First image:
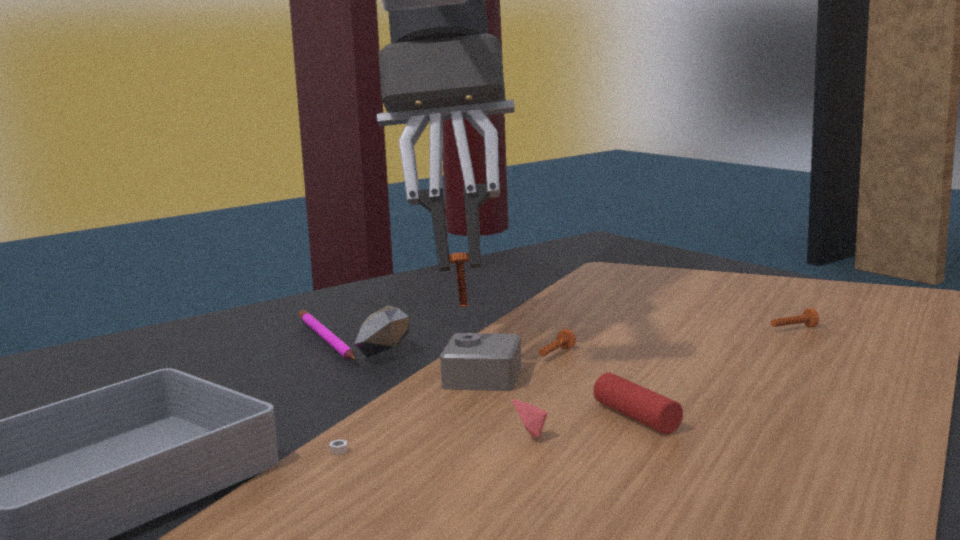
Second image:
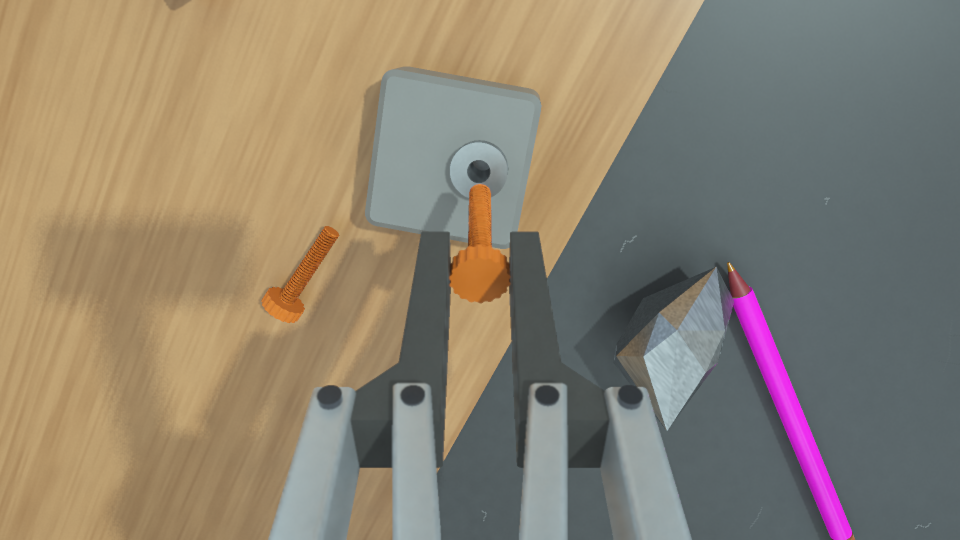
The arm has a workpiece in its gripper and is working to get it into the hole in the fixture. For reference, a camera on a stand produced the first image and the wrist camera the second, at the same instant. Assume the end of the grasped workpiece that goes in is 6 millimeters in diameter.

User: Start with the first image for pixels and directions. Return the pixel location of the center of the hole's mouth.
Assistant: (467, 337)

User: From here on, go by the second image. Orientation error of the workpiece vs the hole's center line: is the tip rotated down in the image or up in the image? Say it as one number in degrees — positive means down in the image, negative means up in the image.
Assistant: -24

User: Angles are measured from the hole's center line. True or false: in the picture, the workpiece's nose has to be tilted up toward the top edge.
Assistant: False

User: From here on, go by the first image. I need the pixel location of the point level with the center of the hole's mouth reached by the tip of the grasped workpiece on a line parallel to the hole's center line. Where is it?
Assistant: (465, 336)

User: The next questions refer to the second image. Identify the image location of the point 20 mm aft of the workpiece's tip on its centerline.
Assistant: (479, 239)

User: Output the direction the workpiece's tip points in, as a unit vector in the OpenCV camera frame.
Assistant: [0.00, -0.66, 0.75]

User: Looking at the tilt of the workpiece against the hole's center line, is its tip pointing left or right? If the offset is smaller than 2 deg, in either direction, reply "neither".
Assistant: Left

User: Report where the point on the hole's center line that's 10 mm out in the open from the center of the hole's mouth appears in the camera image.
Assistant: (476, 177)

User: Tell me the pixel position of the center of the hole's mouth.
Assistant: (478, 171)

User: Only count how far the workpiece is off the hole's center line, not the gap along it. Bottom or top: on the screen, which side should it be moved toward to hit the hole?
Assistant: top

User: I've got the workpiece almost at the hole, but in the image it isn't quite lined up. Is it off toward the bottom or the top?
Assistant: bottom

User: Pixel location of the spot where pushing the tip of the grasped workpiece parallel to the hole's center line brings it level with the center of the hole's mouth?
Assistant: (484, 178)

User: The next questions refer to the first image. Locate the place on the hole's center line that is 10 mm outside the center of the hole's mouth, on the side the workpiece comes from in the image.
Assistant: (466, 322)

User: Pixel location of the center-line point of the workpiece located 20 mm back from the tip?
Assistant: (461, 277)

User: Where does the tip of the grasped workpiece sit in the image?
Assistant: (463, 306)

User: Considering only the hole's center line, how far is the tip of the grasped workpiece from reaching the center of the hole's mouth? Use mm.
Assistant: 21 mm

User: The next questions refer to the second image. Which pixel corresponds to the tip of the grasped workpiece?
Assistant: (479, 192)

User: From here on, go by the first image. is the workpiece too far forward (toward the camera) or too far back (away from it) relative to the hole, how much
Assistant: too far back, 2 mm

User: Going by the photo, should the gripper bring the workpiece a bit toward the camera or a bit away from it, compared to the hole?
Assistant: A bit toward the camera, 2 mm.
